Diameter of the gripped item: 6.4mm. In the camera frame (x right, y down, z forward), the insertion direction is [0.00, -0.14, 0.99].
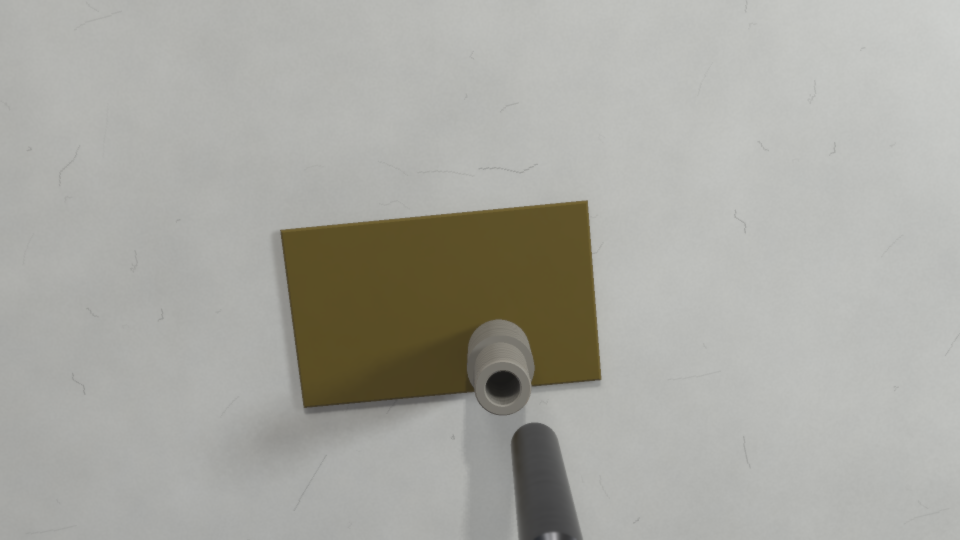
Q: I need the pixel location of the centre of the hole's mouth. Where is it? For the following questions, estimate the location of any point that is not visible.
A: (502, 388)
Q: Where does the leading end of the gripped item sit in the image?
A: (534, 443)
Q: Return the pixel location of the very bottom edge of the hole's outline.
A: (502, 405)
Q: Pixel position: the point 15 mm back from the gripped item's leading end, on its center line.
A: (542, 490)
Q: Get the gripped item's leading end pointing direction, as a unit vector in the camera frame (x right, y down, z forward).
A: [0.01, -0.14, 0.99]
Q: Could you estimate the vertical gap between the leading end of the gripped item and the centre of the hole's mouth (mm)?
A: 87.2
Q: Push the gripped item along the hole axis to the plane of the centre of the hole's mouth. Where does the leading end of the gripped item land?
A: (509, 315)
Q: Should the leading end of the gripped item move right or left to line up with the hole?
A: Left
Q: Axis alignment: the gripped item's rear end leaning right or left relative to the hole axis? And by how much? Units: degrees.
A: 1° left
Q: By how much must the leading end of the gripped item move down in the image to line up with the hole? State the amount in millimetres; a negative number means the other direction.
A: 18.4
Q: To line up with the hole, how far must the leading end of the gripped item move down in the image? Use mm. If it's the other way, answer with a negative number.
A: 18.4
